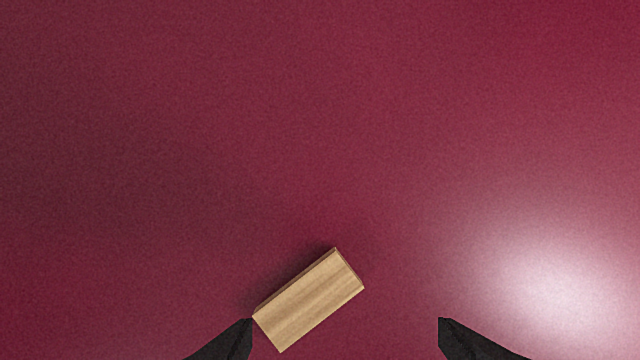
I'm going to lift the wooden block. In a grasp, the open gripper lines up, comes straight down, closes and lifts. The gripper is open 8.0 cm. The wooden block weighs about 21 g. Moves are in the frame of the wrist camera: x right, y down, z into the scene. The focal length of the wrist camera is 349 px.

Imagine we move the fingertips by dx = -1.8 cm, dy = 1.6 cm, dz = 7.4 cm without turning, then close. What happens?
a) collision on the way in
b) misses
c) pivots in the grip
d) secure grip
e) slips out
b

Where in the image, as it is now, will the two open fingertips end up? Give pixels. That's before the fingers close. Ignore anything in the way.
(247, 306) and (371, 306)
